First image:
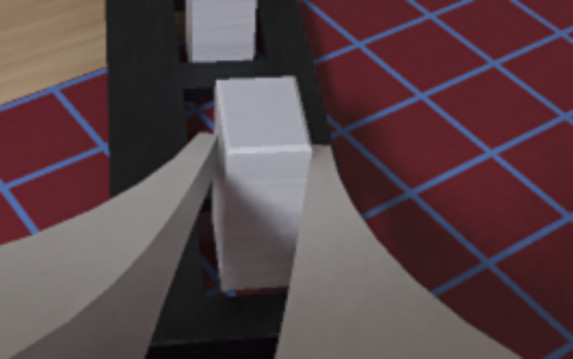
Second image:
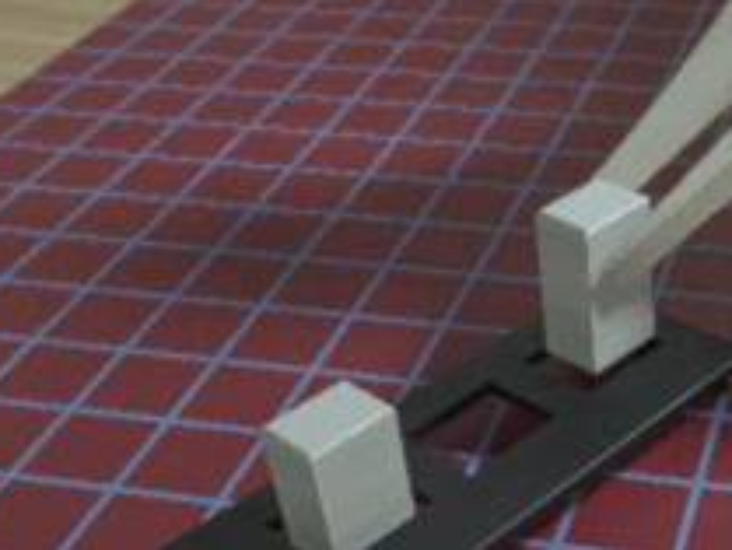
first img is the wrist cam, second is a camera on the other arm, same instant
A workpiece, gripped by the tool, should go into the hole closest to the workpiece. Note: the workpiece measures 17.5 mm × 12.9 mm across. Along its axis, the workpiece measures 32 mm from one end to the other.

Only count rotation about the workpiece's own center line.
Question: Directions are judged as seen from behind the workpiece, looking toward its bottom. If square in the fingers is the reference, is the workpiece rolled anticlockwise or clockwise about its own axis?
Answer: Anticlockwise

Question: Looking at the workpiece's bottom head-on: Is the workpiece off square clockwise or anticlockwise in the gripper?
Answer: Clockwise

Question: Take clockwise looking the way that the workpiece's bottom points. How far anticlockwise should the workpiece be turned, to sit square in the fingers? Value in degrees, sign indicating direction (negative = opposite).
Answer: -13

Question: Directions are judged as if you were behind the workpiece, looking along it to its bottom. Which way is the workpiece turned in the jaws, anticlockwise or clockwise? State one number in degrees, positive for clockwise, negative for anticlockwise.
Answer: -13
